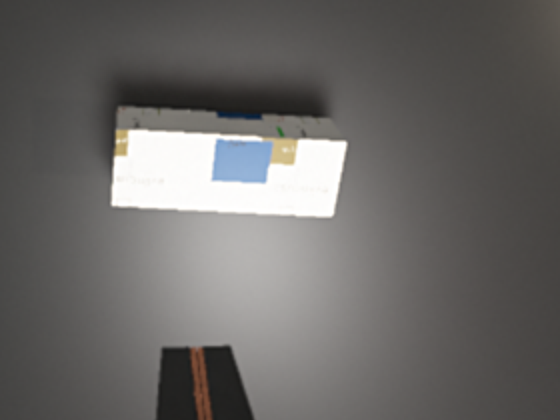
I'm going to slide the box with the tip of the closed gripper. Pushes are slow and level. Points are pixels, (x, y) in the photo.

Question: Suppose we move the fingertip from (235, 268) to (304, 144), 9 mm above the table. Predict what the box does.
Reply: It slides, and turns counterclockwise by about 35° (seen from above).
